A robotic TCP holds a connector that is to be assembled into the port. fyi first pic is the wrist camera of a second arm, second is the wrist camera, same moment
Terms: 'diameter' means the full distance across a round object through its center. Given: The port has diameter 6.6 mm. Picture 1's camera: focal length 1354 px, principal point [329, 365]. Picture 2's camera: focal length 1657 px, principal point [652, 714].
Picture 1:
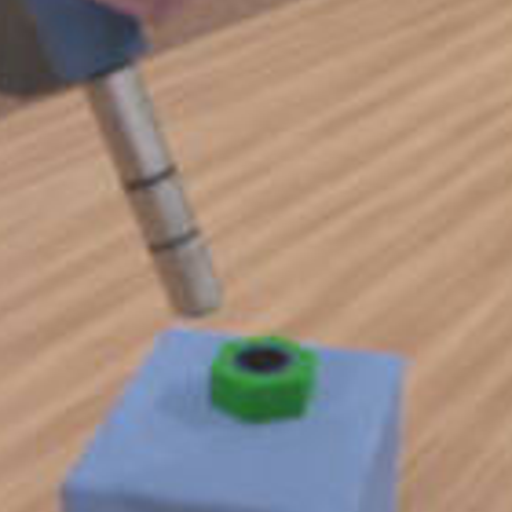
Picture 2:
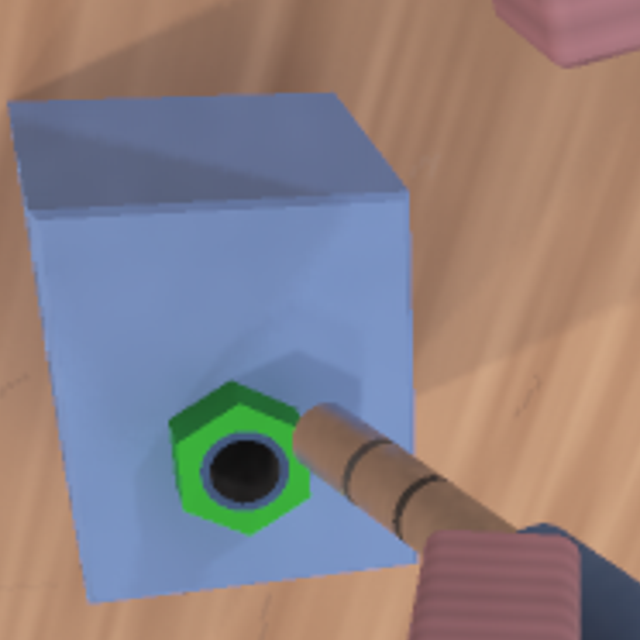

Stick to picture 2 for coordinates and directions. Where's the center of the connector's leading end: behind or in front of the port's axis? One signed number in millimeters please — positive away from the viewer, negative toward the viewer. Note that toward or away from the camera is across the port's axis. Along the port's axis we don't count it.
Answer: -6.4

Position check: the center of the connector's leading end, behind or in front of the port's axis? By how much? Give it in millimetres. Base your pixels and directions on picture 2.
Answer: 6.4 mm in front

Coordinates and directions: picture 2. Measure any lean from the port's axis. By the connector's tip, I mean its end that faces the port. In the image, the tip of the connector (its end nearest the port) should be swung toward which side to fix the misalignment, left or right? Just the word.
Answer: right

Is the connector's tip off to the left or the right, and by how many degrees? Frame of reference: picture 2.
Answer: The left, 20°

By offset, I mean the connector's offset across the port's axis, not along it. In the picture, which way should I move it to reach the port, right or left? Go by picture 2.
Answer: left

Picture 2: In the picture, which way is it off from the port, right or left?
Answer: right

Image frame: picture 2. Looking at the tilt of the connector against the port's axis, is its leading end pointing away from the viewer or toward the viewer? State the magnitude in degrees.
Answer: 9° toward

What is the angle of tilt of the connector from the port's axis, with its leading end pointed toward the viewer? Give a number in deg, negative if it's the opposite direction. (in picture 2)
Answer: 9
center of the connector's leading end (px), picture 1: [201, 311]
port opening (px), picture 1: [262, 359]
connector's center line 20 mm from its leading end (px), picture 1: [138, 150]
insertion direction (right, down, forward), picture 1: [-0.03, 0.87, 0.49]
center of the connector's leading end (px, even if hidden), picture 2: [317, 431]
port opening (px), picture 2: [245, 471]
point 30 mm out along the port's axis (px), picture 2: [304, 633]
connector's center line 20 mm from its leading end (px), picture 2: [450, 528]
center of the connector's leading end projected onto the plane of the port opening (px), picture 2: [296, 385]
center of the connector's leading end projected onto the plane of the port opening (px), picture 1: [202, 386]

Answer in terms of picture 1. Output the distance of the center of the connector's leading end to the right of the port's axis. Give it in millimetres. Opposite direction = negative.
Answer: -7.3

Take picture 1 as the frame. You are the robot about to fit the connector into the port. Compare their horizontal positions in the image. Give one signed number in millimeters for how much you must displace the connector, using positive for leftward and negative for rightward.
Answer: -7.3 mm
